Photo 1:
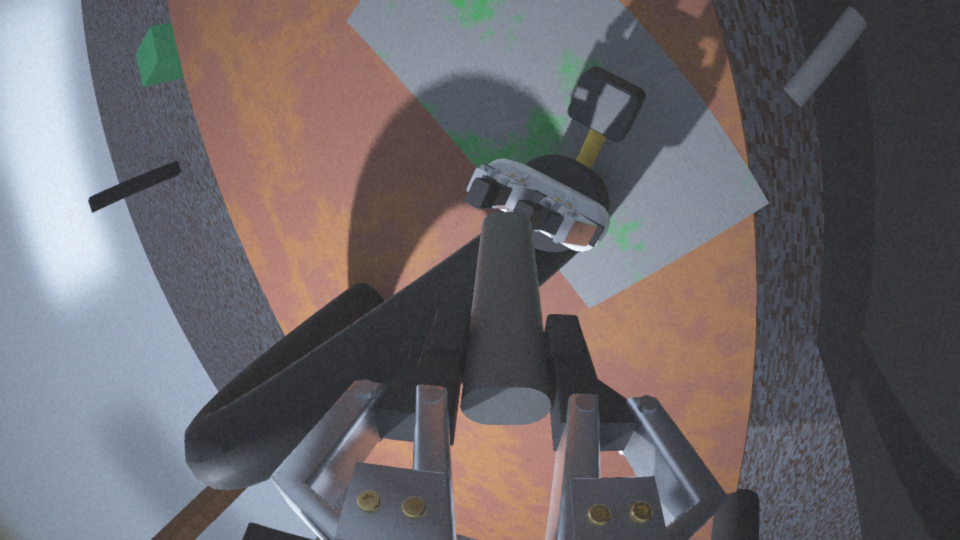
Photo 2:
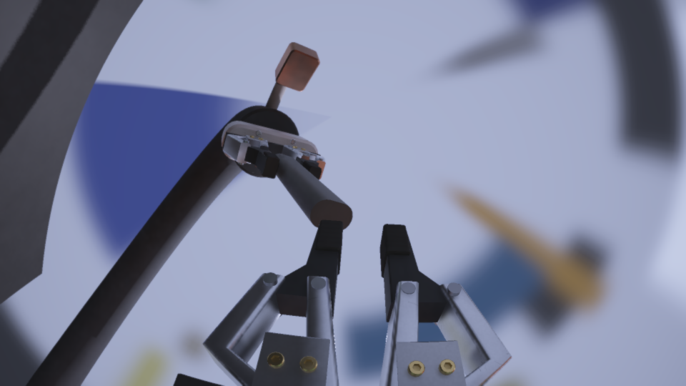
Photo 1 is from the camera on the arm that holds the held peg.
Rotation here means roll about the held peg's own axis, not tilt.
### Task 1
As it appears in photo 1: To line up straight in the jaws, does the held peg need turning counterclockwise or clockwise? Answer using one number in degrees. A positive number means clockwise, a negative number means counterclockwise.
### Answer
5
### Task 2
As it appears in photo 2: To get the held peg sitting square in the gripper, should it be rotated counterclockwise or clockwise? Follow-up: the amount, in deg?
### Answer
Counterclockwise, 5 degrees
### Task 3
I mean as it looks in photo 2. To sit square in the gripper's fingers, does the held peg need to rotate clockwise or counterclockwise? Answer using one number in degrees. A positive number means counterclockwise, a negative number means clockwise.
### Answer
5
